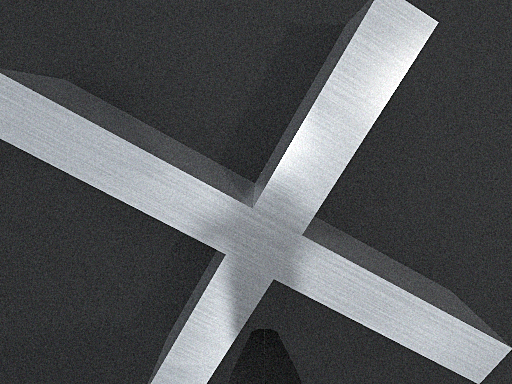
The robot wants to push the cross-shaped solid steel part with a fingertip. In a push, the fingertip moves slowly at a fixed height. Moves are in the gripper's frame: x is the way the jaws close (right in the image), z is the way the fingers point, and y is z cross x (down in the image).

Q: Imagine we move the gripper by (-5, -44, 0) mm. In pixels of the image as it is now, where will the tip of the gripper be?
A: (247, 218)

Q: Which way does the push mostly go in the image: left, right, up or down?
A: up

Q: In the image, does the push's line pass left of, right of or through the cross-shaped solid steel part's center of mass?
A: Left of it

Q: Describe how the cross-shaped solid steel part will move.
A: It slides, and turns clockwise by about 10° (seen from above).
